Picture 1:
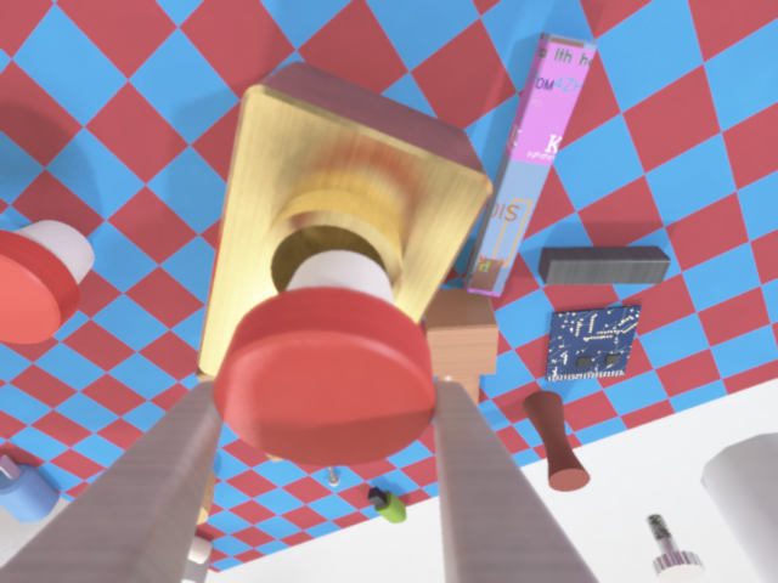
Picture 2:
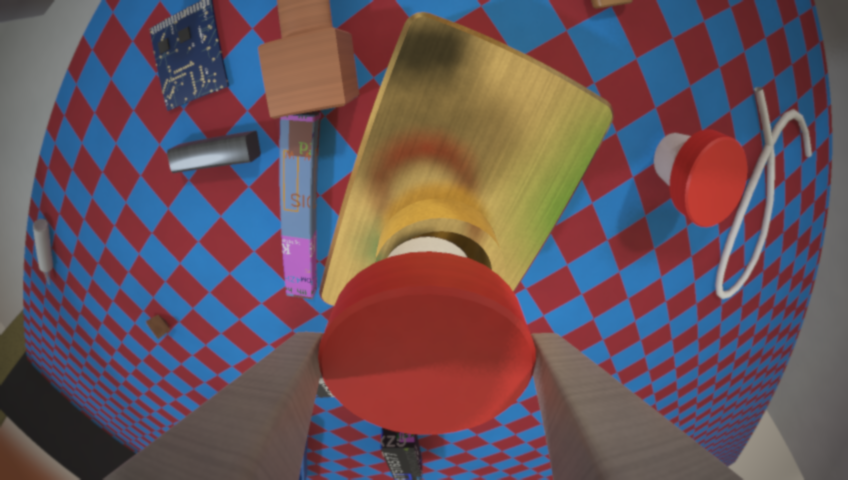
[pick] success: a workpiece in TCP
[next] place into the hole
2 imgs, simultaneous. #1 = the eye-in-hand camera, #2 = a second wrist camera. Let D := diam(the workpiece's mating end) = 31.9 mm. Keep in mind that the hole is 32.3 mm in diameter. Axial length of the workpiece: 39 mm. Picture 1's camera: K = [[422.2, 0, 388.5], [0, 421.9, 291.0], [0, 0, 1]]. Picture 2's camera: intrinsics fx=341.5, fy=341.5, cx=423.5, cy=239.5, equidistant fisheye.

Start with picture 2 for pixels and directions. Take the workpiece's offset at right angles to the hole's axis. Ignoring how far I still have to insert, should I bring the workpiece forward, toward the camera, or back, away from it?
I should bring it back.
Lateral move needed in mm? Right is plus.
4 mm
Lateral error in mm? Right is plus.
-4 mm
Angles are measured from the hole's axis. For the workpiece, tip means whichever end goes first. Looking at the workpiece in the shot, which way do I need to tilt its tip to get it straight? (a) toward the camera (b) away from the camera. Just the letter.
a
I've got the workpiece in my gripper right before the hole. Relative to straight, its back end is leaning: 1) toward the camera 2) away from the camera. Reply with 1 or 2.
1
